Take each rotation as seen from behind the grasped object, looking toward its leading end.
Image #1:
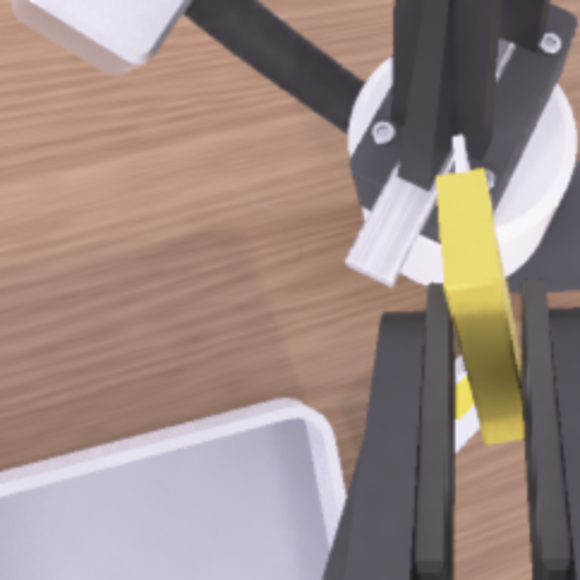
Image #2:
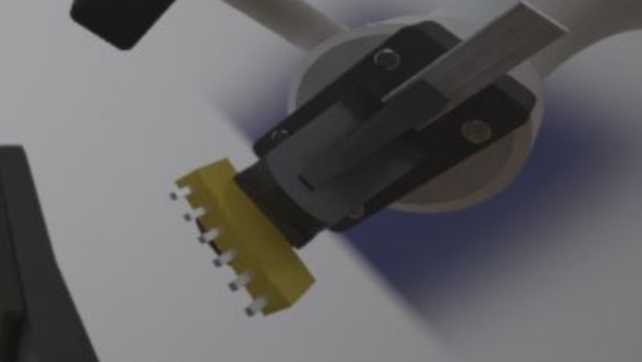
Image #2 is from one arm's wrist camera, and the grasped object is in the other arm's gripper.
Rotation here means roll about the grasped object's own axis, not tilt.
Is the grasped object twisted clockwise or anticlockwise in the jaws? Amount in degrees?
8° anticlockwise

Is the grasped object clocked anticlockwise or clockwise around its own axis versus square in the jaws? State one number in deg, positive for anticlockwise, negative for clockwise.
8
